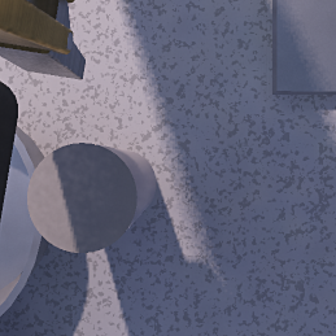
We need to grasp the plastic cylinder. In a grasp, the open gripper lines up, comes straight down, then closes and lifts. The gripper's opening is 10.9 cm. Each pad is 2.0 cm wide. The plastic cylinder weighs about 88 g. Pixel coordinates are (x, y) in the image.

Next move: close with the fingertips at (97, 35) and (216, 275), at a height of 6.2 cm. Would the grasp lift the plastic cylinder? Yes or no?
No
